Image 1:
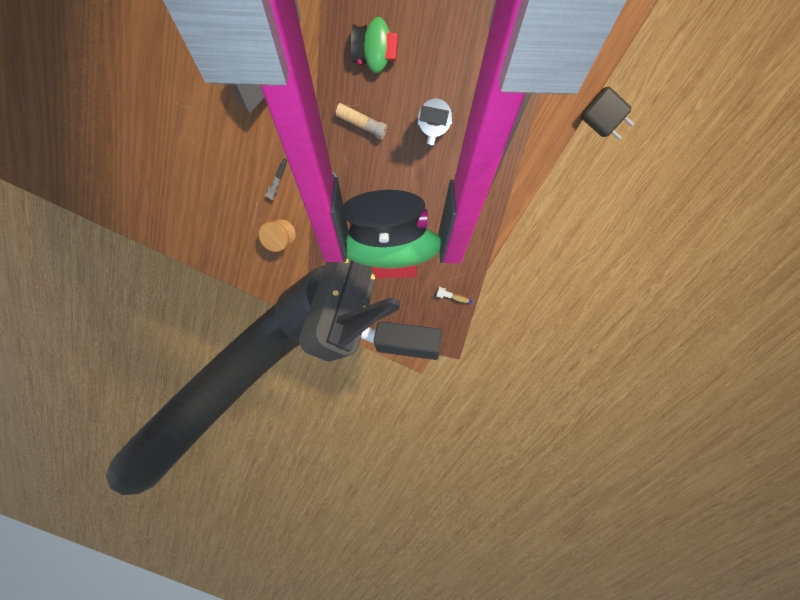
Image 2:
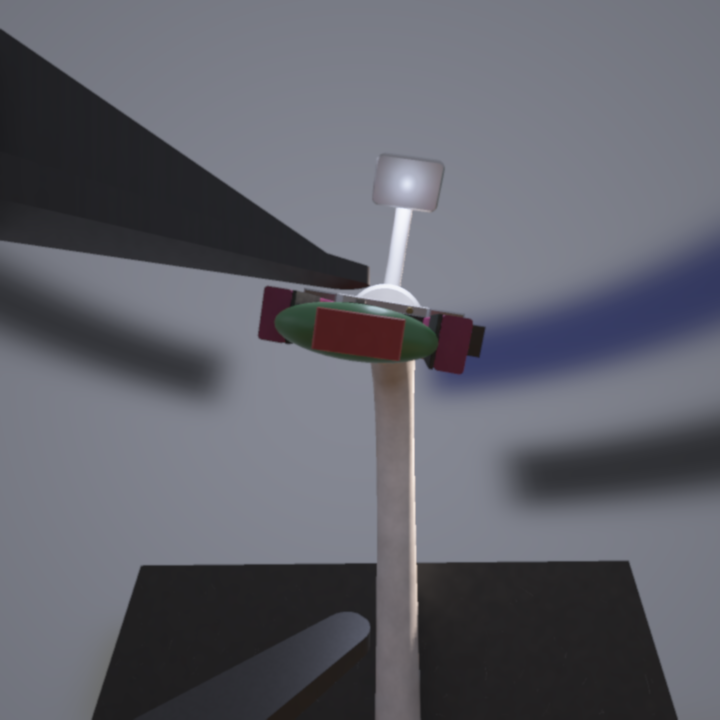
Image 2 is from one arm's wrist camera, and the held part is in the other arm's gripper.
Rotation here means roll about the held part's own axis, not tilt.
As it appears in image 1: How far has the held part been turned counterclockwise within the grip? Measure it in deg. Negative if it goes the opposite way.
-2
